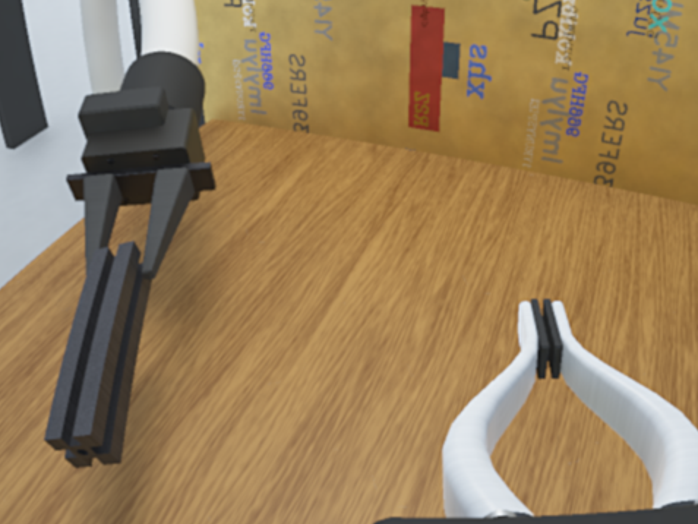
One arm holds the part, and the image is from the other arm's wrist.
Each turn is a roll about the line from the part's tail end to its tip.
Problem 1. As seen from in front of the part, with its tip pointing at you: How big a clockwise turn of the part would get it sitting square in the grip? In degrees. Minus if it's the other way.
+11

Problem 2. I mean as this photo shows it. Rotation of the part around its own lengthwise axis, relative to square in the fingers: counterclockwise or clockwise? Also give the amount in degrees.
Counterclockwise, 11°
